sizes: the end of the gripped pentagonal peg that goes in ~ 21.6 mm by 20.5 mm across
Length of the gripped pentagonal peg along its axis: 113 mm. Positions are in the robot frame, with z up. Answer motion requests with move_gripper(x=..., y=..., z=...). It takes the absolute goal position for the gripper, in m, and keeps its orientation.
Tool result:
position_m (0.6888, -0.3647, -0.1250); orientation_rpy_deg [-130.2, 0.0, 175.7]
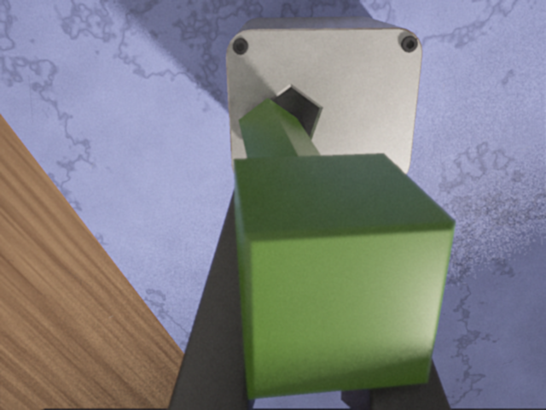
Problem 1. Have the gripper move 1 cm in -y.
move_gripper(x=0.6888, y=-0.3747, z=-0.1250)
